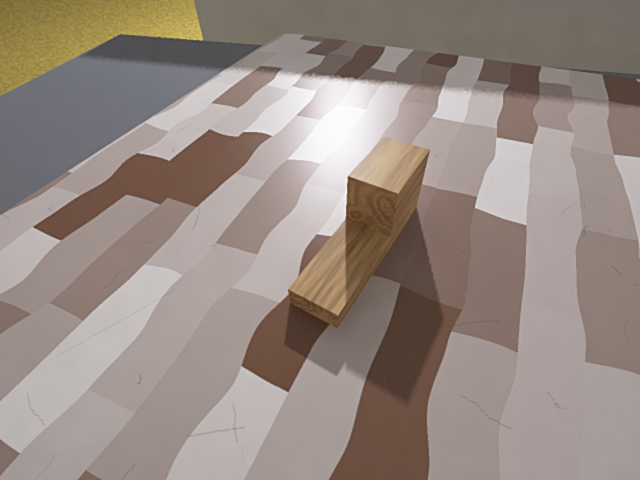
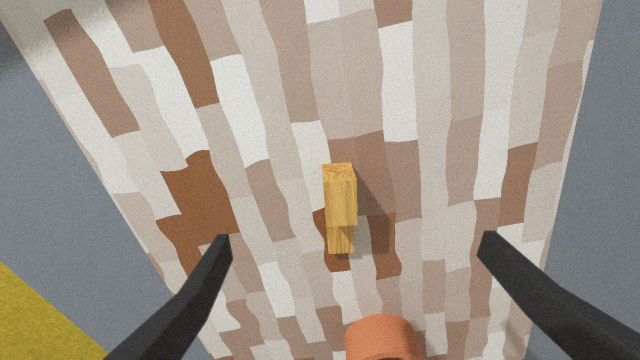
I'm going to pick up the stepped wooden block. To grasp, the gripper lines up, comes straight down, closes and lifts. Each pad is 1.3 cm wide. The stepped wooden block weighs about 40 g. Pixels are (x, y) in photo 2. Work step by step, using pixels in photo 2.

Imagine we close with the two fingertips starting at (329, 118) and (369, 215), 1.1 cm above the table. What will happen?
Way in: clear.
The fingers overlap it by 3.1 cm from their tips.
They meet a corner or a slope.
That's too steep for friction to hold.
Answer: It slips out as the fingers close.
